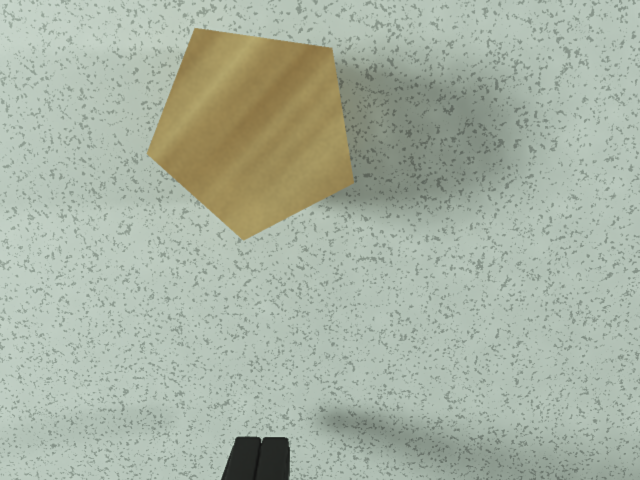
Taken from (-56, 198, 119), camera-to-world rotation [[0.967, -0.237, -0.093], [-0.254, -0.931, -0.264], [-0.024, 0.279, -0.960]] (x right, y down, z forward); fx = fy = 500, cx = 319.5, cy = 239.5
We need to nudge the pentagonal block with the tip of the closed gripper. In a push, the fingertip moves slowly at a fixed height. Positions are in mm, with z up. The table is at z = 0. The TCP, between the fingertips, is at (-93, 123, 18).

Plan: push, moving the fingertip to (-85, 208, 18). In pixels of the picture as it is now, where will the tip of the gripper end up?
(173, 78)

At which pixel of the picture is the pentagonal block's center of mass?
(268, 127)

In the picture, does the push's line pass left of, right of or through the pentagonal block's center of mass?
Left of it

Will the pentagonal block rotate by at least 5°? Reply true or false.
true

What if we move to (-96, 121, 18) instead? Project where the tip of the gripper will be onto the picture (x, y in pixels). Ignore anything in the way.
(251, 458)
